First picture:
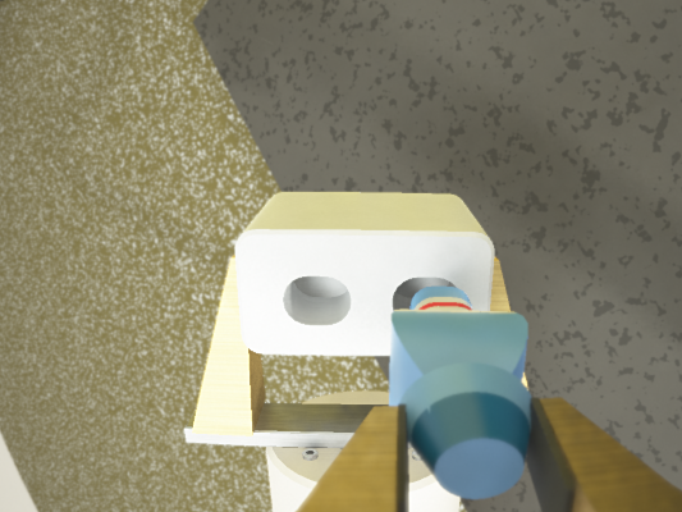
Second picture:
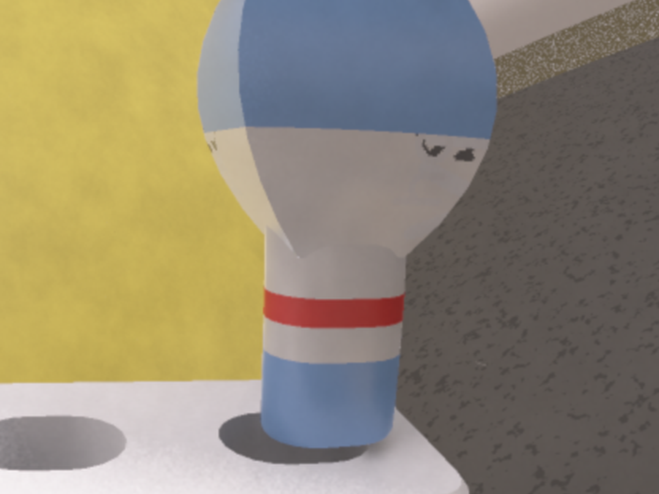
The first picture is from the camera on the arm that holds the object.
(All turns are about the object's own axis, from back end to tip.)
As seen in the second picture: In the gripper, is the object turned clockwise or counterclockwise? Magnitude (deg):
4° clockwise
